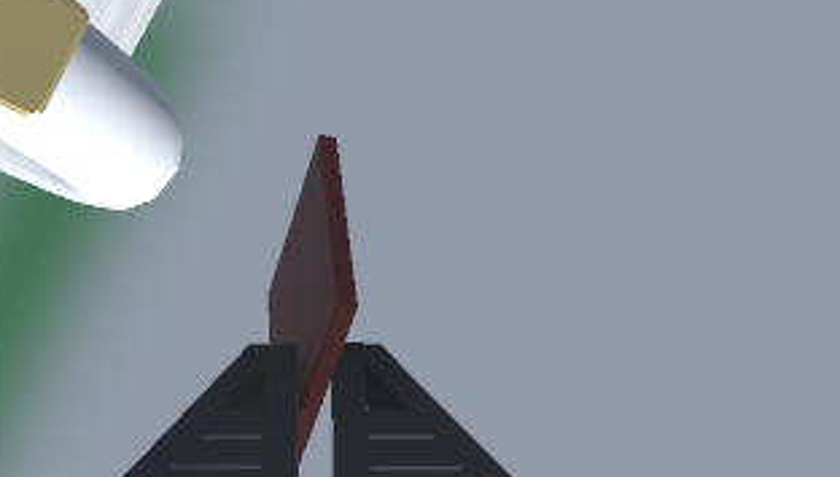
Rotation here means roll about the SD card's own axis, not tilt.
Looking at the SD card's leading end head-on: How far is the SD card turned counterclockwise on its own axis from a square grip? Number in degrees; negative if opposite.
16
